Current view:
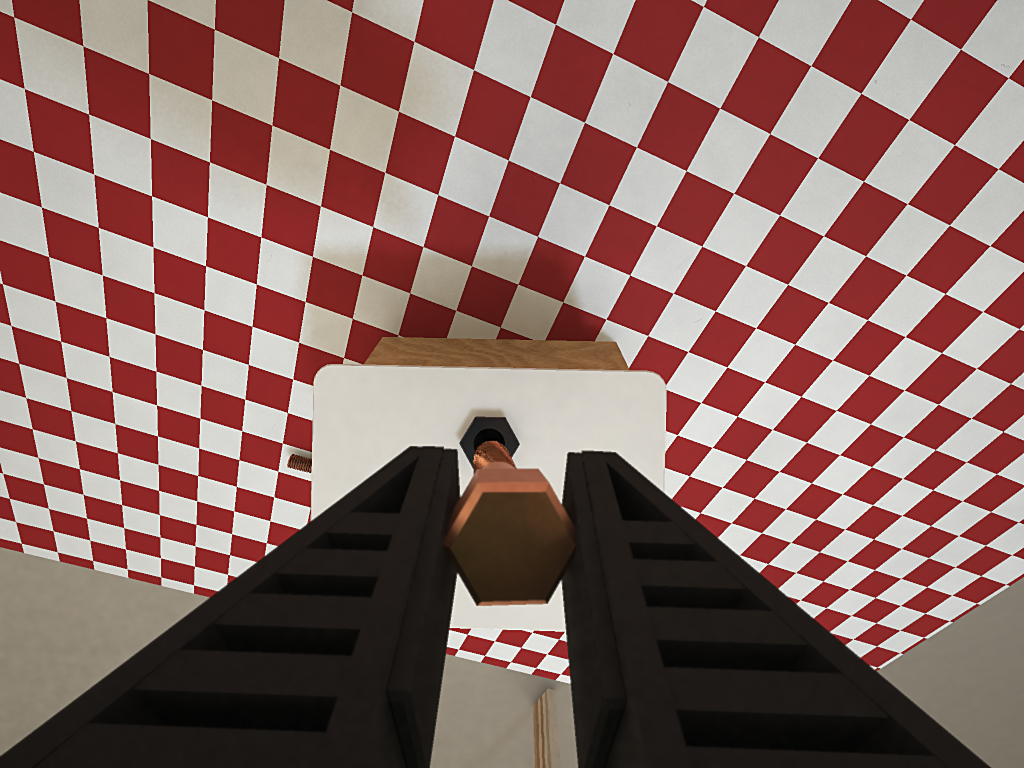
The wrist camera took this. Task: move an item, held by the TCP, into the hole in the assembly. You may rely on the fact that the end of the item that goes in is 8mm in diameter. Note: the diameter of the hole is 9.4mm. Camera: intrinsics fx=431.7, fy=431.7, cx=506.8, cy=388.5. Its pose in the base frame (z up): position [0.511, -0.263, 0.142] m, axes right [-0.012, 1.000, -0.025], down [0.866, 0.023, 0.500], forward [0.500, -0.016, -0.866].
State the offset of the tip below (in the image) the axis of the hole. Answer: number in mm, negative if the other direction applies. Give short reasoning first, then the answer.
Tip at [491, 458], hole at [489, 444]
Gap along the axis ≈ 32.3 mm
Pushed straight in, it lands at [497, 440]
Its miss has a component of 3.9 px toward the top of the picture
Scale that way ≈ 3.38 px/mm
Offset = 3.9 / 3.38 = 1.2 mm
So: -1.2
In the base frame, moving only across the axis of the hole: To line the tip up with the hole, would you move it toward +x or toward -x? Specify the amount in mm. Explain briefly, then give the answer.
Move to the right ≈ -2.3 mm, along [-0.02, 1.00, -0.01]
Move toward the bottom of the picture ≈ 1.2 mm, along [0.87, 0.02, 0.50]
x: -2.3 × -0.02 + 1.2 × 0.87 = 1.1 mm
So: +x, 1.1 mm
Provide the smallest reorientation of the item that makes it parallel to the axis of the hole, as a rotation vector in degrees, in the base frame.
[5, 0, 3]
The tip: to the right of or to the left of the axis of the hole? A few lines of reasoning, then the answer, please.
Tip at [491, 458], hole at [489, 444]
Gap along the axis ≈ 32.3 mm
Pushed straight in, it lands at [497, 440]
Its miss has a component of 7.9 px to the right
Scale that way ≈ 3.37 px/mm
Offset = 7.9 / 3.37 = 2.3 mm
So: right
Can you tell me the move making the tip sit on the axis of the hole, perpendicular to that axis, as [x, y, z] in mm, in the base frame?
[1.0, -2.3, 0.6]
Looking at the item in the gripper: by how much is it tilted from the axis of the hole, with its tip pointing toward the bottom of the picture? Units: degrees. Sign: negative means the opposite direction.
0
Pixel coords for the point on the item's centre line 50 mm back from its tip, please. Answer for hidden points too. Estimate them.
[511, 536]
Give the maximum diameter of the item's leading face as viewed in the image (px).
35 px
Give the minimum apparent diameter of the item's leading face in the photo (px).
34 px
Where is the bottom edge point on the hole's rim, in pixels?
[489, 459]
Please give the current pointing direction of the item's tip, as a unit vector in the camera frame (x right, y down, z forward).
[-0.08, -0.01, 1.00]
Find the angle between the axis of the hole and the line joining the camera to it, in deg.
8 degrees
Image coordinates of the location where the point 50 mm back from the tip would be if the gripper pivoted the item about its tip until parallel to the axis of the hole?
[466, 535]
